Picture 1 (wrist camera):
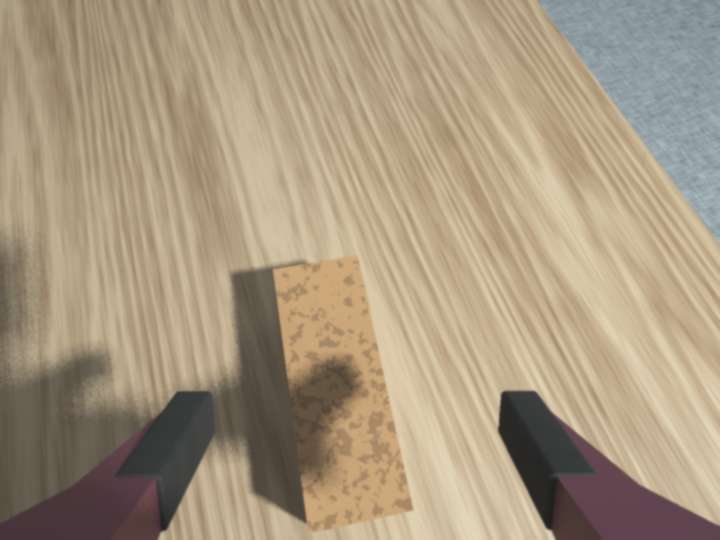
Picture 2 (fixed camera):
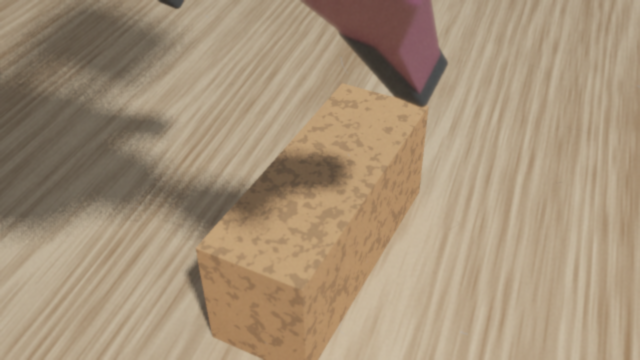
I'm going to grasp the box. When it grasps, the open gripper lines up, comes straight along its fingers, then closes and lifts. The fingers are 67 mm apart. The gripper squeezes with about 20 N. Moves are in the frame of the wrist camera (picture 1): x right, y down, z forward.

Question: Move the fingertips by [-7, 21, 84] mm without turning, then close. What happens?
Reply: It's held firmly, and lifts cleanly.

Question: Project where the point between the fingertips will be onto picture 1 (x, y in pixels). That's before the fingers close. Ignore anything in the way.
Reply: [340, 405]

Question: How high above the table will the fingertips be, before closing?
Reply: 22 mm

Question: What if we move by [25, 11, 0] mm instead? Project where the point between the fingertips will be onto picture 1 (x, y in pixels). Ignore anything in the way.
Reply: [463, 459]

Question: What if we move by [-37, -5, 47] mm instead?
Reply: [246, 357]
